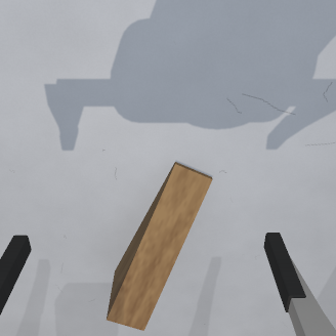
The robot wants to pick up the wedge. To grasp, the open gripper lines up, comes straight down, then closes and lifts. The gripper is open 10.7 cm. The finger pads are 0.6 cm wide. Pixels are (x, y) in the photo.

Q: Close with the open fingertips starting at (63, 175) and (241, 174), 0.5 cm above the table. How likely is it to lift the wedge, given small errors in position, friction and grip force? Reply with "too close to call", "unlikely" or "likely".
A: unlikely
